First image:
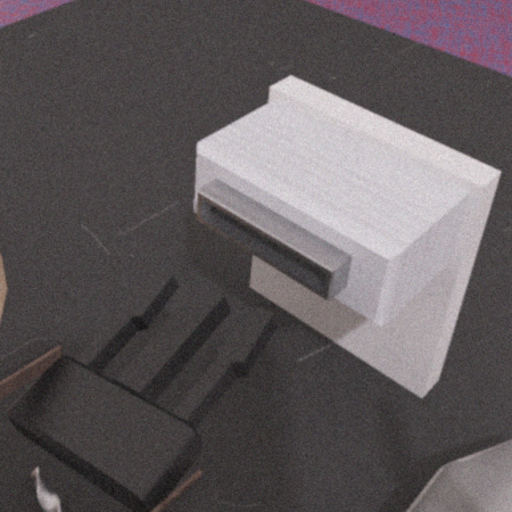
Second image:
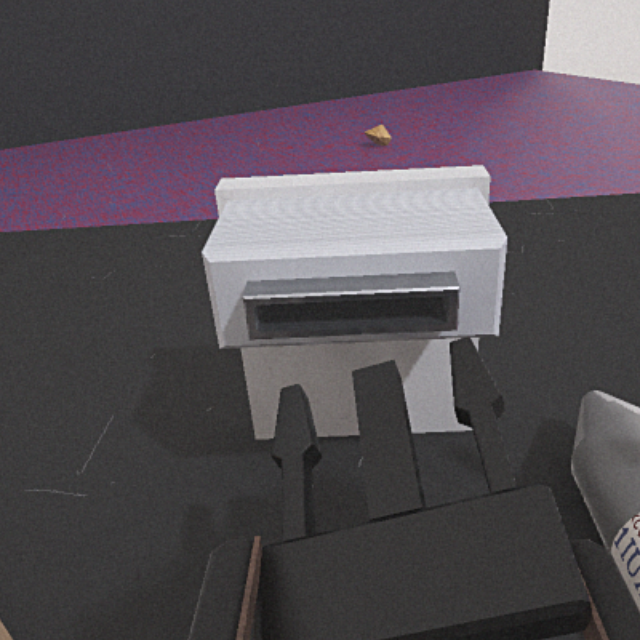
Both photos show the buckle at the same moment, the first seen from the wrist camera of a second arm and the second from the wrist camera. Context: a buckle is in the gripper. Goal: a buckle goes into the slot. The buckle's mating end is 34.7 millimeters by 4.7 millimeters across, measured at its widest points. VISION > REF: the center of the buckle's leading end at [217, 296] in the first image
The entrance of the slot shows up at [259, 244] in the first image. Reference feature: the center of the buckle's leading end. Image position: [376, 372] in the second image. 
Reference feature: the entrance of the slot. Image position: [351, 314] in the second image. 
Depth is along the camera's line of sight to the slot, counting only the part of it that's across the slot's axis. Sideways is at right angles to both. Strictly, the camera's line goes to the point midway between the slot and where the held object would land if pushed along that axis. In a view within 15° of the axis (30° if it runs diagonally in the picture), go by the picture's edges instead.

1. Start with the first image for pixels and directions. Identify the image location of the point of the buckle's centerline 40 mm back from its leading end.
[84, 448]
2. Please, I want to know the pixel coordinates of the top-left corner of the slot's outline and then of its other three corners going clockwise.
[201, 199], [326, 273], [322, 293], [200, 218]
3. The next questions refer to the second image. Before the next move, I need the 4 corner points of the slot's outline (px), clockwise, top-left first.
[252, 305], [450, 296], [449, 324], [256, 332]
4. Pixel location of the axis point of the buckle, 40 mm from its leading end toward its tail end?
[415, 623]
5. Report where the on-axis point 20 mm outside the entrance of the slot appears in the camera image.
[352, 374]
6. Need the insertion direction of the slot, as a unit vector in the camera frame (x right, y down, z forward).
[0.00, -0.54, 0.84]
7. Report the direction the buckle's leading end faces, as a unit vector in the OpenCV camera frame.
[-0.08, -0.73, 0.68]
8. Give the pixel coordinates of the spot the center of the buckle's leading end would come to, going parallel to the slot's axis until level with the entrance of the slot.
[372, 318]
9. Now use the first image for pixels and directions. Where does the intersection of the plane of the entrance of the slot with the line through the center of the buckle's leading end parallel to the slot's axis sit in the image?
[272, 255]
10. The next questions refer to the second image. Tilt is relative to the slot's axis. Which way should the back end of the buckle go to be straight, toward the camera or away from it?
Toward the camera, by 14°.
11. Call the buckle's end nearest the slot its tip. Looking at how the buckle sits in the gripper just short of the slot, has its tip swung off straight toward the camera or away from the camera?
Its tip has swung 14° toward the camera.
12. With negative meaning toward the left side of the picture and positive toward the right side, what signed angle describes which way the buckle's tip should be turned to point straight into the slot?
+4°
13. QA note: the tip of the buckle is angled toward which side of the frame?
Left
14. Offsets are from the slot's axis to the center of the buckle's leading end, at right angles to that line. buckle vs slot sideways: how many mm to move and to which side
3.7 mm, left
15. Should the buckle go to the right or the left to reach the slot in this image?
The left
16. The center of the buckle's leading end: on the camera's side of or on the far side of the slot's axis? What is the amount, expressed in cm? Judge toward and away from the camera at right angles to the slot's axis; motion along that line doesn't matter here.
Far side, 0.11 cm
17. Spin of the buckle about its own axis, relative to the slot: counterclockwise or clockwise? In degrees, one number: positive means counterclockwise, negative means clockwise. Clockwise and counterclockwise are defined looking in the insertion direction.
+15
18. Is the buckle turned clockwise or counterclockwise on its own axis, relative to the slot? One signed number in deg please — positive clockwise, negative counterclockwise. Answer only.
-15
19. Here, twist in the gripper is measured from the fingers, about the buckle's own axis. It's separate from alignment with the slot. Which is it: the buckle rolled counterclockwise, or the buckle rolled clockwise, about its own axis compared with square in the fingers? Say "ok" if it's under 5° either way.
Counterclockwise
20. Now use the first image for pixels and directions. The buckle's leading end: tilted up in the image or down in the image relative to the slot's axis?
Up
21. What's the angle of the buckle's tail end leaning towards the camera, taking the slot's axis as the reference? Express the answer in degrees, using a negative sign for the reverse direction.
-10
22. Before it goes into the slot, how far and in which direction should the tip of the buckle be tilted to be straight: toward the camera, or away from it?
10° away from the camera
